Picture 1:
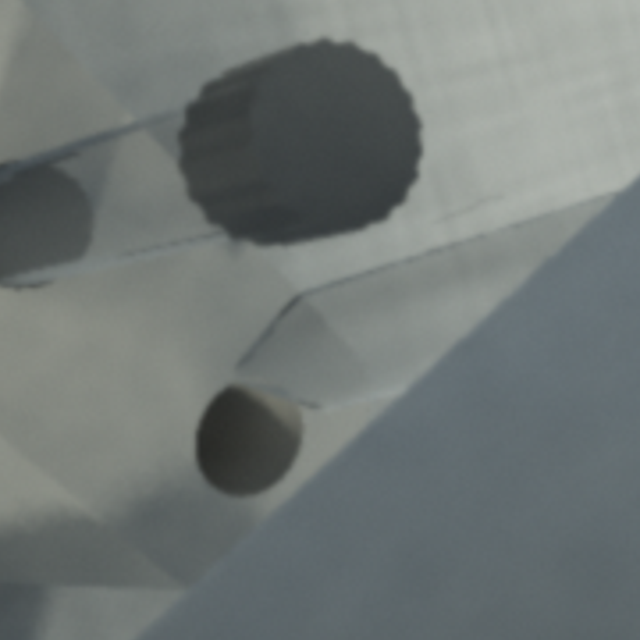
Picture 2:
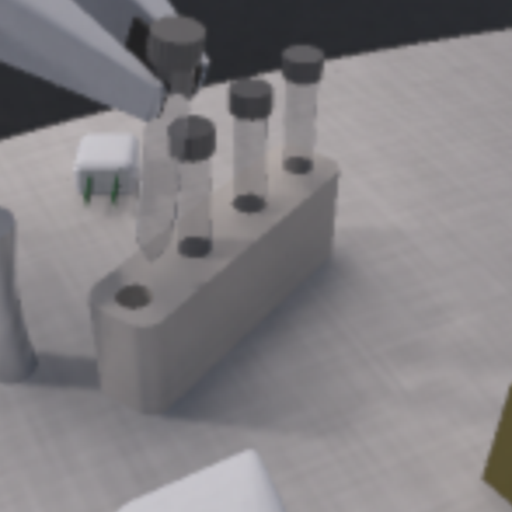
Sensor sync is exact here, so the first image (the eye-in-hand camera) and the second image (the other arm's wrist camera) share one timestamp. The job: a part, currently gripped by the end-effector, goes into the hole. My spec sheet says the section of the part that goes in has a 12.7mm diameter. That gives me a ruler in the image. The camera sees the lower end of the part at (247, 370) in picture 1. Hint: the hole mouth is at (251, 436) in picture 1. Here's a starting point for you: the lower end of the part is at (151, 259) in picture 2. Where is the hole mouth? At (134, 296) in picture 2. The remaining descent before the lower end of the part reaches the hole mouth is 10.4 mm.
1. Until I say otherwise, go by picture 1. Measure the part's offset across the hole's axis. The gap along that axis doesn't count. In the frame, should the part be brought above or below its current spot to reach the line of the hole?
Below
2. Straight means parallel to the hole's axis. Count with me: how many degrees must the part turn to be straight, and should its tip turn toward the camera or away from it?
7 degrees, away from the camera.
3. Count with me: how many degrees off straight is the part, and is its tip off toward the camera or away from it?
7 degrees, toward the camera.
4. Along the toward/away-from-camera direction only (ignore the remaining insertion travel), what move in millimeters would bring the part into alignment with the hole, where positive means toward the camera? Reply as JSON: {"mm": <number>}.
{"mm": -7.0}
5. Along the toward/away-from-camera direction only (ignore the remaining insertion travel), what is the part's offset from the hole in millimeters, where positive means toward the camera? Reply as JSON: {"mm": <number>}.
{"mm": 7.0}
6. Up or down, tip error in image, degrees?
Down 7°
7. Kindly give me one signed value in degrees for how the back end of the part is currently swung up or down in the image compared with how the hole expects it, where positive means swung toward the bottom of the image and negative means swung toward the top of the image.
-7°
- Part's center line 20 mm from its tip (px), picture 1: (384, 330)
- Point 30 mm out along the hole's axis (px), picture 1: (422, 422)
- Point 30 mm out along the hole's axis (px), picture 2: (128, 228)
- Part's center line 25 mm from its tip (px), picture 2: (157, 206)
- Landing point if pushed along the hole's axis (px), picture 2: (153, 282)
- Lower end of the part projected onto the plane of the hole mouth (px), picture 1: (193, 377)
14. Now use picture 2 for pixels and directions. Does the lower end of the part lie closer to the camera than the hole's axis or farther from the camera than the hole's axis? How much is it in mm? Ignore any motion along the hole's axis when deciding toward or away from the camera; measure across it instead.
7.1 mm farther
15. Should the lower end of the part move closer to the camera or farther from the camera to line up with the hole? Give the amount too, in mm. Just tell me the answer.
7.1 mm closer
